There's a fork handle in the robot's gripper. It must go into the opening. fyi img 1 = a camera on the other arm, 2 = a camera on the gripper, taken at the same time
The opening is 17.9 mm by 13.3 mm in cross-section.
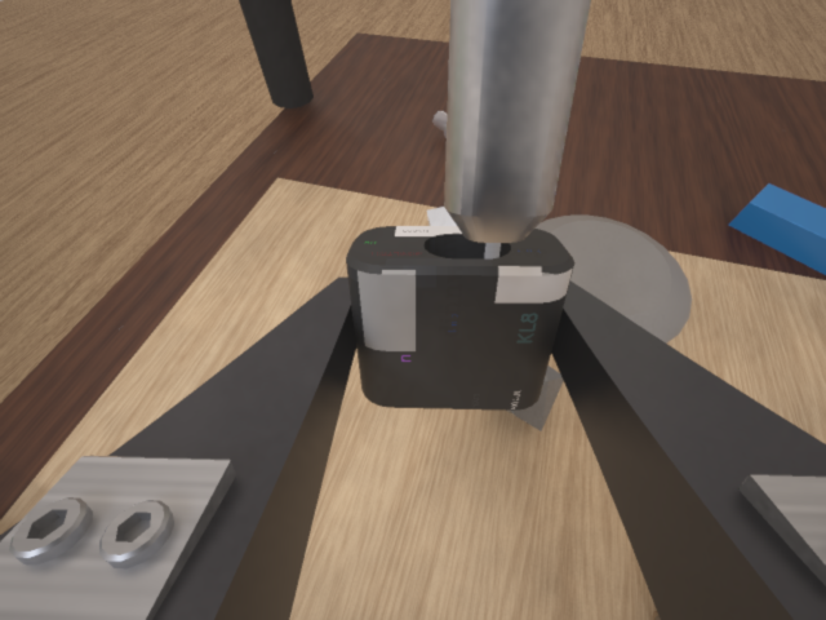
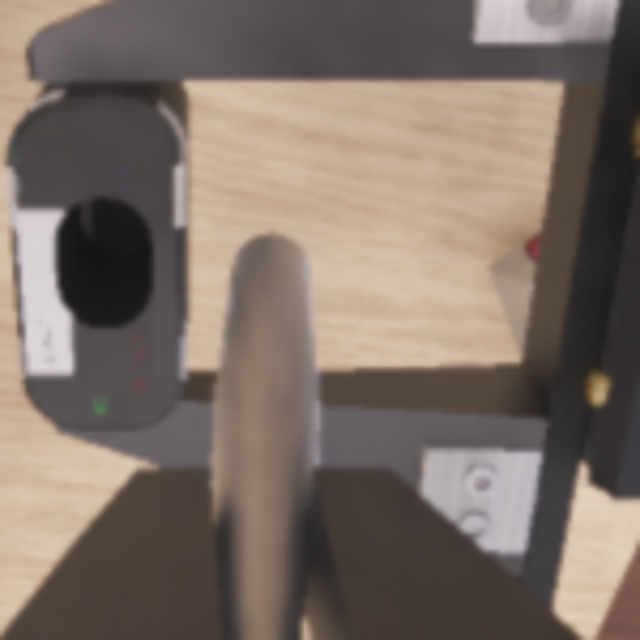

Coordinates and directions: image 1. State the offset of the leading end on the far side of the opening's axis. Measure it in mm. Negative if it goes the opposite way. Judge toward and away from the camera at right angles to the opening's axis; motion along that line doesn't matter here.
-21

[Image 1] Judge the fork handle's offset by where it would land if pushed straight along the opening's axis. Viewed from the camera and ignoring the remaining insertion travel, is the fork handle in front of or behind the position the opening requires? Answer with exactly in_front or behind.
in_front

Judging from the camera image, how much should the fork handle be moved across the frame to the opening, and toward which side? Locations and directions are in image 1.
4 mm toward the left

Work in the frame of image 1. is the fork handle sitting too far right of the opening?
yes

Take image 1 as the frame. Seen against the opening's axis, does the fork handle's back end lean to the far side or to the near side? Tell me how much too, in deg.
Far side, 3 deg

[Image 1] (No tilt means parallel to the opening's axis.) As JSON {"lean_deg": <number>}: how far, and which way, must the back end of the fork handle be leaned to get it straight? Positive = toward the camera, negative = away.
{"lean_deg": 3}
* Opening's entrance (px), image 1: [467, 245]
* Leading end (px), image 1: [494, 235]
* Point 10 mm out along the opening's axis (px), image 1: [470, 196]
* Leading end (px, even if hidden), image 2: [270, 281]
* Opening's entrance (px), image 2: [103, 265]
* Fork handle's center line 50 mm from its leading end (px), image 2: [264, 462]
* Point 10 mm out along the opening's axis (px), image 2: [97, 289]
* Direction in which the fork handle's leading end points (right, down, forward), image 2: [0.11, -0.51, 0.85]
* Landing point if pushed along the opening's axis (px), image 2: [266, 255]
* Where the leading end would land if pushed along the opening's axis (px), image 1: [486, 300]
